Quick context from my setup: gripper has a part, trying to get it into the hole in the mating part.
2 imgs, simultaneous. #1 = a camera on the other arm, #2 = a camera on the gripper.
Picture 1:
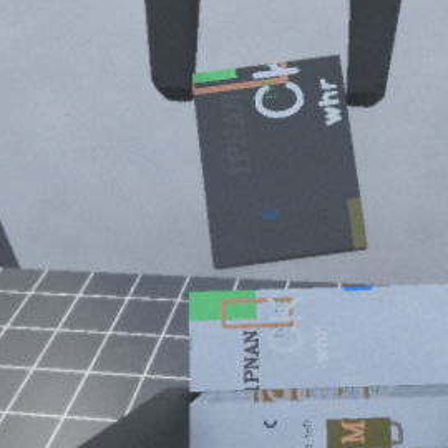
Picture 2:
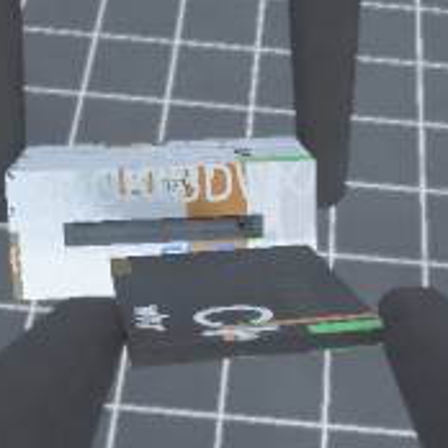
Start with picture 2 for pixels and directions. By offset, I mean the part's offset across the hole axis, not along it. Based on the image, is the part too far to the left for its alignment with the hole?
No

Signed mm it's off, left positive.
-5.5 mm

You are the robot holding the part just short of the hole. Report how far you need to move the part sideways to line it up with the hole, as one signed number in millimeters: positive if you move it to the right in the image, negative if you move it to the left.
-5.5 mm

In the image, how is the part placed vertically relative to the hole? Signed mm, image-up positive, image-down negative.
-2.1 mm

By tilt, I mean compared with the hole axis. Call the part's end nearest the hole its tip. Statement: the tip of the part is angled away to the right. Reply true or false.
false

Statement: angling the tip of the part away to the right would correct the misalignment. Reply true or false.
true
